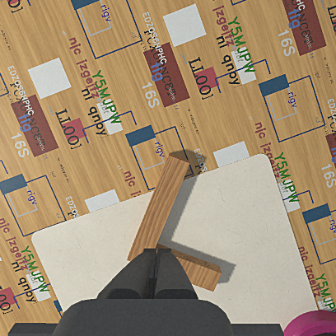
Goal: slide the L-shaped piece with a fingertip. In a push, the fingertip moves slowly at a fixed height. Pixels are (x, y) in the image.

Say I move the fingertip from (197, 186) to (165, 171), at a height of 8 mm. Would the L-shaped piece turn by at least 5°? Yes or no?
Yes
